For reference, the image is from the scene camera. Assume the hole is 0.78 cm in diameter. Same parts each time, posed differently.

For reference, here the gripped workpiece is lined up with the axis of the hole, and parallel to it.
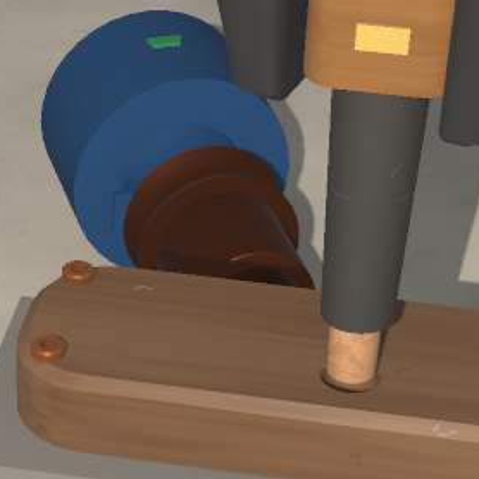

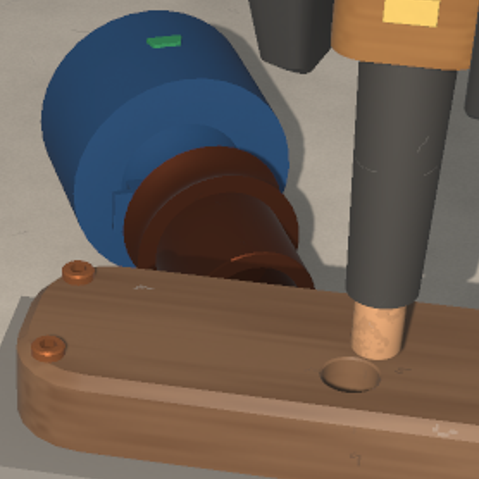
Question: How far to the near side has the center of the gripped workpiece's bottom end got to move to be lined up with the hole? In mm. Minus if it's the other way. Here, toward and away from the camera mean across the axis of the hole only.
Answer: 2.0
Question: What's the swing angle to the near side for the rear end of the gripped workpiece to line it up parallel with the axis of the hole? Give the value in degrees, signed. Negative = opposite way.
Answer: 0.0
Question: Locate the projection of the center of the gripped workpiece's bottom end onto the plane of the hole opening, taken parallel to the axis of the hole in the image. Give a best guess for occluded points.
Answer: (373, 368)

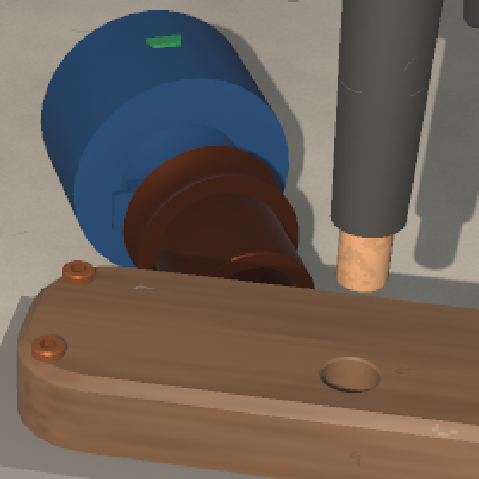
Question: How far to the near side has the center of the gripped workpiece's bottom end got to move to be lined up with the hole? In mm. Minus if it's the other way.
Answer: -0.2
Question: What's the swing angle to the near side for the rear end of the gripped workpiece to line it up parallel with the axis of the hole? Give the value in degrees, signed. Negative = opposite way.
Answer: 0.0
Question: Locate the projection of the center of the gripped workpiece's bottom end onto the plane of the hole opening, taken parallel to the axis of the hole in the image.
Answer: (351, 375)

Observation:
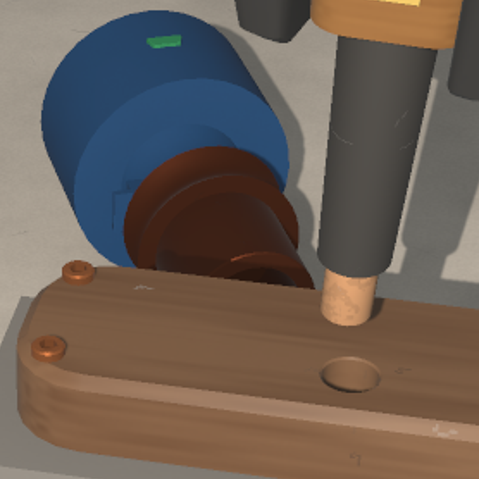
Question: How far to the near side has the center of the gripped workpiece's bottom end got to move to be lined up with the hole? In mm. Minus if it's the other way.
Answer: 0.4
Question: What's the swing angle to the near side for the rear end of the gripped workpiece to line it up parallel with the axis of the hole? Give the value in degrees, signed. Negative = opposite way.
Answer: -4.8
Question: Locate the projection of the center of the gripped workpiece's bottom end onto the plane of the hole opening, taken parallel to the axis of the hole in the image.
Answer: (339, 371)

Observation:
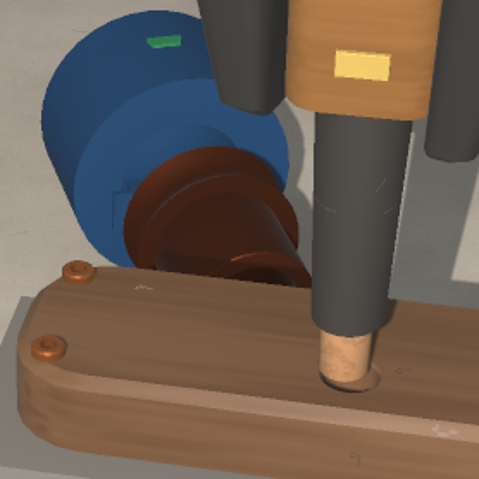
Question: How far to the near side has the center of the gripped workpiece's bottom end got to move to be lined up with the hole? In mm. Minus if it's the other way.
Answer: 0.8
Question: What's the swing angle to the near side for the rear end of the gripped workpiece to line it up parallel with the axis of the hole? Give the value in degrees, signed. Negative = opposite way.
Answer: -5.9
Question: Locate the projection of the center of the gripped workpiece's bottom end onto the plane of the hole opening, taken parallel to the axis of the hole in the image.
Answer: (343, 370)

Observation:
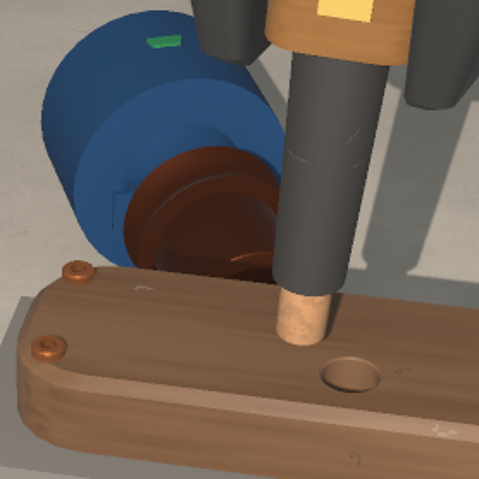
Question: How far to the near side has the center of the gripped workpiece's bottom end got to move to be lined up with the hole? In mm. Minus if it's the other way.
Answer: 2.7
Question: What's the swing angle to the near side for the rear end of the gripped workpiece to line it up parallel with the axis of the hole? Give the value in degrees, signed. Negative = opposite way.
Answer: -1.8
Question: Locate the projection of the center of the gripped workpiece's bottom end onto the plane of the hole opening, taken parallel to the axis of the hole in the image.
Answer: (298, 358)

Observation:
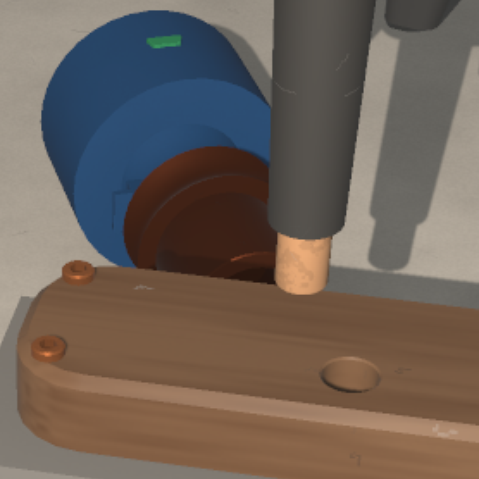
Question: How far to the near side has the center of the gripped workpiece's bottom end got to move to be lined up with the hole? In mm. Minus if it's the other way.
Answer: -4.5
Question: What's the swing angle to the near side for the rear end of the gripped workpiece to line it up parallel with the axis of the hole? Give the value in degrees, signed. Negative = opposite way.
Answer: 0.0
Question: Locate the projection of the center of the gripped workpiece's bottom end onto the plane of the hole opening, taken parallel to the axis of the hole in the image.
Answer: (291, 389)

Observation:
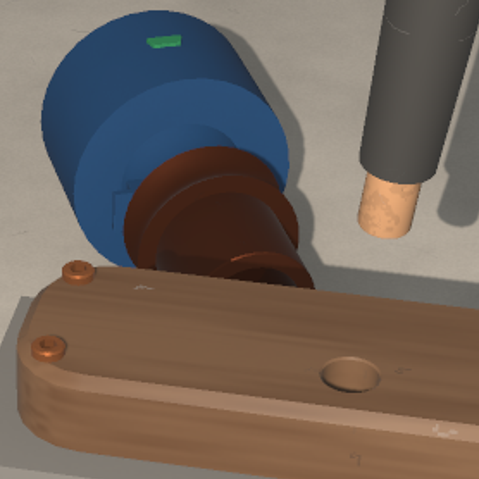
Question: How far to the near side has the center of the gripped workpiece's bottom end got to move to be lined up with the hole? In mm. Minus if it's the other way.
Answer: -3.0
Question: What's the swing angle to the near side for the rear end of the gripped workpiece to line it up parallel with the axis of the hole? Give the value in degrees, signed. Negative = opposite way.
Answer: -2.1
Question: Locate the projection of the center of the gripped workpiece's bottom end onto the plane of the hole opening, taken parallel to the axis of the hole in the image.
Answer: (365, 389)
